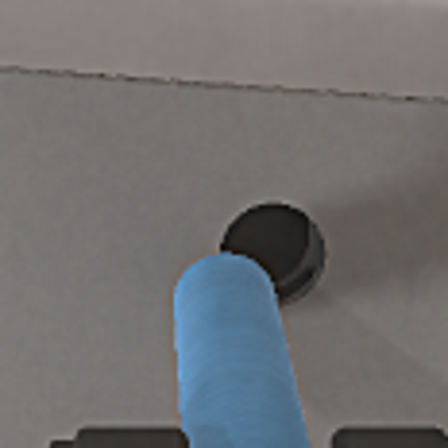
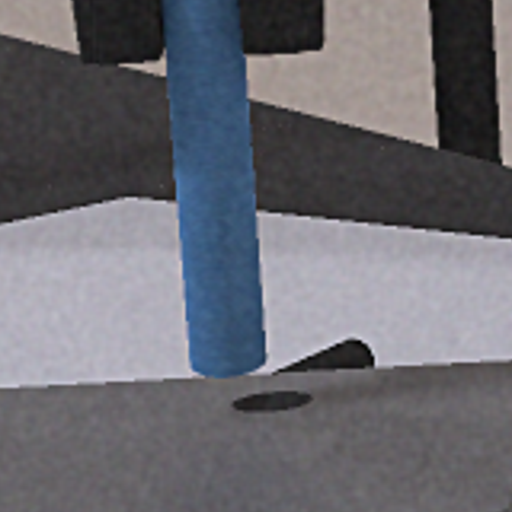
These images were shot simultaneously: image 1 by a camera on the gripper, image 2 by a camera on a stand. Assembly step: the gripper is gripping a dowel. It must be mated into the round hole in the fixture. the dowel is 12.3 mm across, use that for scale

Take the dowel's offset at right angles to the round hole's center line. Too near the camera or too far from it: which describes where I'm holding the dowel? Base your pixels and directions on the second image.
Too near the camera.

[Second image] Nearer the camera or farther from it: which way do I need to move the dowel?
Farther from it.

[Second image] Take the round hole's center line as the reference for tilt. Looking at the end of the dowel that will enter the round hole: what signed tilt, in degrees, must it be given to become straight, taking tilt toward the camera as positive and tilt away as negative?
12°

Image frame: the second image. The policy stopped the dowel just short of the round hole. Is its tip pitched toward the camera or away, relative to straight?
Its tip is pitched away from the camera.
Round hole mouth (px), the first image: (272, 255)
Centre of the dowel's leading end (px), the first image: (224, 301)
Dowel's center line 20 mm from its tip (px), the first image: (234, 367)
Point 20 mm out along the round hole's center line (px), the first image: (285, 277)
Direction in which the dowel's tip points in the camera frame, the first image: [0.07, -0.40, 0.91]
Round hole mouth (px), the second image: (272, 401)
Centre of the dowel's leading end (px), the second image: (228, 361)
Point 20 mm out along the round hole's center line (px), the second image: (264, 281)
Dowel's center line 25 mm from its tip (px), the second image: (217, 218)
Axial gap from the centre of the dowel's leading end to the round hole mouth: 8.3 mm
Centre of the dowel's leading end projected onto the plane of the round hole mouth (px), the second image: (231, 411)
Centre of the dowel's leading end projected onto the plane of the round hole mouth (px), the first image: (221, 290)
